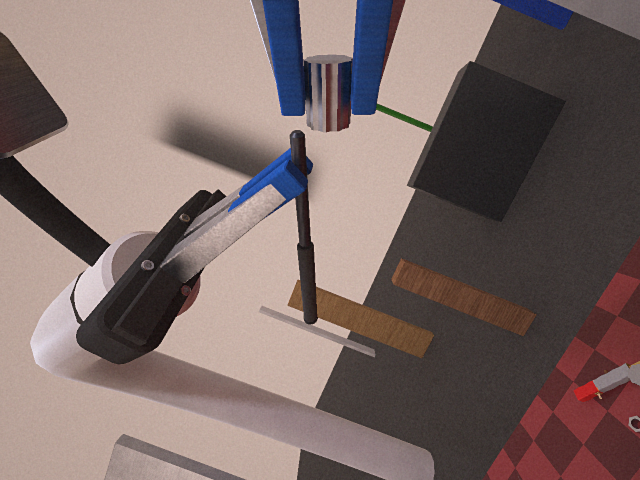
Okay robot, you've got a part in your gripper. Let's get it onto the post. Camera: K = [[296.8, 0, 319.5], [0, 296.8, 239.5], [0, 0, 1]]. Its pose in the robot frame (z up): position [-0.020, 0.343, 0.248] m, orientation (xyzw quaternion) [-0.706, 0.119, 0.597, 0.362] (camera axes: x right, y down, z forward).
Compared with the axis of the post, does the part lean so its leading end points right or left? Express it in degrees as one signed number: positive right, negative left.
0

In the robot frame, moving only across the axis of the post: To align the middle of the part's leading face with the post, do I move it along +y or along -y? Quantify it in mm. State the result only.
6.5 mm -y

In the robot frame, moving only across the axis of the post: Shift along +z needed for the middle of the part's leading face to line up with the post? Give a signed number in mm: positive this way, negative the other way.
+8.9

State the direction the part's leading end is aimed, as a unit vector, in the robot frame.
[-0.94, -0.11, -0.32]

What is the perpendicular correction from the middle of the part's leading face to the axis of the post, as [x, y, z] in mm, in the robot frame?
[-2.3, -6.5, 8.9]

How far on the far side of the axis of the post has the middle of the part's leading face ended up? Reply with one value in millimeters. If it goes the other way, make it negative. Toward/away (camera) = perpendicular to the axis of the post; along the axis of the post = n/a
+3.5

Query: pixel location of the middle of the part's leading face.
x=328, y=124

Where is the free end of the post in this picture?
x=296, y=131

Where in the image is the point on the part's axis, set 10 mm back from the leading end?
x=328, y=92

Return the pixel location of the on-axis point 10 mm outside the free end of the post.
x=294, y=99

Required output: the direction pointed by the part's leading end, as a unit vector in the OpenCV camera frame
[0.02, 0.76, 0.65]

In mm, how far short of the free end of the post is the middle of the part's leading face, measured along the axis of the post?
0.8 mm

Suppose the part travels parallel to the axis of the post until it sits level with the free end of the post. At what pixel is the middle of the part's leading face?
x=328, y=126

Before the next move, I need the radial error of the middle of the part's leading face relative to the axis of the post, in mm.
11.2
